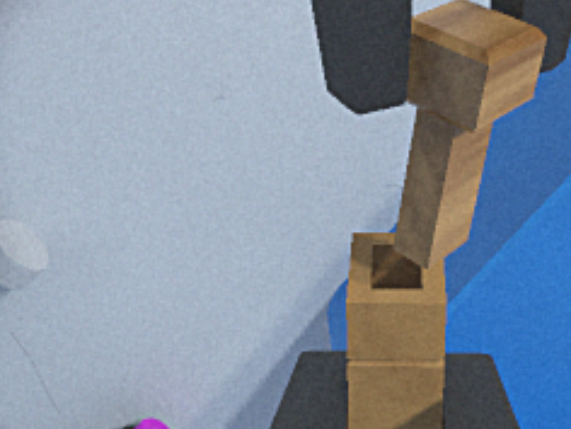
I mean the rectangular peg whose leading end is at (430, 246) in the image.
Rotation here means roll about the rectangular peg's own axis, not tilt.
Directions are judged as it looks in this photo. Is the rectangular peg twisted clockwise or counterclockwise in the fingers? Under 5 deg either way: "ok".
counterclockwise
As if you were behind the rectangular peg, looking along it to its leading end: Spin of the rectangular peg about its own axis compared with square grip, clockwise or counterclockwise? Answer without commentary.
counterclockwise
